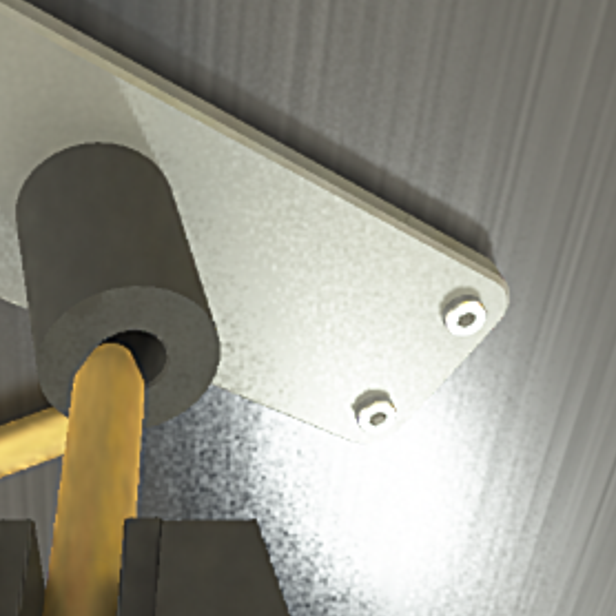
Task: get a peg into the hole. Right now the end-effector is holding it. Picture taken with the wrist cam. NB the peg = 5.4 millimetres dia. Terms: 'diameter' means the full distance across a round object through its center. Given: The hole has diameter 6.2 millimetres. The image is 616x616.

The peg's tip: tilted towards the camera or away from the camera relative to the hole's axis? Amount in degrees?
2 degrees away
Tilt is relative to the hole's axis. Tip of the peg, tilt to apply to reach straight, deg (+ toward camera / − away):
2°
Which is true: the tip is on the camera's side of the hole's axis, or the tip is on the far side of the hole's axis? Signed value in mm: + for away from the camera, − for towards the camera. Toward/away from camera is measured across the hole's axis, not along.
-3.3
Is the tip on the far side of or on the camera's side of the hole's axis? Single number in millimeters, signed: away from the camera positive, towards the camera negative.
-3.3
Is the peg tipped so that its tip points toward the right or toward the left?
Its tip points toward the right.
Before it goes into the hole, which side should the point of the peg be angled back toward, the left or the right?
It should be angled back toward the left.
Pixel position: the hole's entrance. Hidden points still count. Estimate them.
(130, 362)
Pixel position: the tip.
(111, 360)
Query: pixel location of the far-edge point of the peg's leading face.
(115, 376)
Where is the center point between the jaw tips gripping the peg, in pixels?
(85, 561)
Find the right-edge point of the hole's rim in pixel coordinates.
(167, 354)
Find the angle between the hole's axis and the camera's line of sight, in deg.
40
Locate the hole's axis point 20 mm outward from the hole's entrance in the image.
(171, 538)
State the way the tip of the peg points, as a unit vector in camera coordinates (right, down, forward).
[-0.03, -0.65, 0.76]
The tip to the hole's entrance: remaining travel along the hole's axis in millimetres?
3.3 mm
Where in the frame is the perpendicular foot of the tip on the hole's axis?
(136, 387)
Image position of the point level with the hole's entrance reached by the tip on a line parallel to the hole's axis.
(106, 334)
